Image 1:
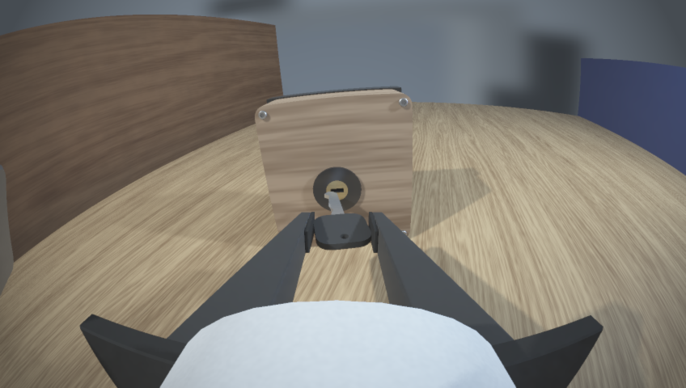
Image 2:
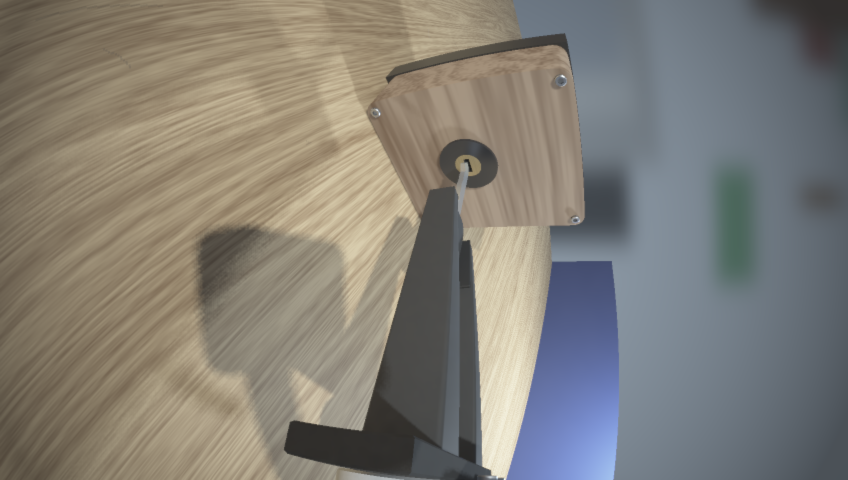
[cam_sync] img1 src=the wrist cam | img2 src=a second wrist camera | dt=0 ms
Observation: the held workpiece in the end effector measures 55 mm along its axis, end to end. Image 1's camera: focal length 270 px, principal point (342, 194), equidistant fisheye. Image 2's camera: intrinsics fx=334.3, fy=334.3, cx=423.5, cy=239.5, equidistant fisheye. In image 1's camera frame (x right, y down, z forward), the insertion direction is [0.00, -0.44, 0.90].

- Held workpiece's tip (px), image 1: (329, 193)
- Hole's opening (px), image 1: (337, 190)
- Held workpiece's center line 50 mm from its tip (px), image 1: (344, 239)
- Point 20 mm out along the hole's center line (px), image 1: (336, 205)
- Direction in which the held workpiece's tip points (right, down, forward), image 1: [-0.17, -0.42, 0.89]
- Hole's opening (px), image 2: (468, 165)
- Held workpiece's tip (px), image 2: (465, 164)
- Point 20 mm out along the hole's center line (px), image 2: (460, 190)
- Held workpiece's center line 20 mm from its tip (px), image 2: (458, 195)
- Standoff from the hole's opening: 4.5 mm
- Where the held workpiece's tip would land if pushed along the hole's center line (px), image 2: (467, 158)
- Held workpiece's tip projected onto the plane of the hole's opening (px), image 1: (330, 190)
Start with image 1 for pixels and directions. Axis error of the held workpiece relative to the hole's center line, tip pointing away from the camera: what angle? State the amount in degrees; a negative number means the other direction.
1
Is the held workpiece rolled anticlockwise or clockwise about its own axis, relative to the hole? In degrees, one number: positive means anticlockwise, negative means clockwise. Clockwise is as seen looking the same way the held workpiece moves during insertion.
-5
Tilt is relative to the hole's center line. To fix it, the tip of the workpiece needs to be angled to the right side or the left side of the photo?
It needs to be angled to the right side.
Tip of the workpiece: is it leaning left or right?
Left.
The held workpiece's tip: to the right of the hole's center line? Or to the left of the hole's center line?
Left
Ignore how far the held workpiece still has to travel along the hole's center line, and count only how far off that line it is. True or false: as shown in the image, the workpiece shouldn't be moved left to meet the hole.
True
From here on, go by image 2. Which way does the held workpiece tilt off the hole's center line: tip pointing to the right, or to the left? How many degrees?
Left, 5°
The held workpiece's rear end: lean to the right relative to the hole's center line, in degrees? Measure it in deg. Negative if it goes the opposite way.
5
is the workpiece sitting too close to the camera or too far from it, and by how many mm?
too close to the camera, 4.1 mm
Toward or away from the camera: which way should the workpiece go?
Away from the camera
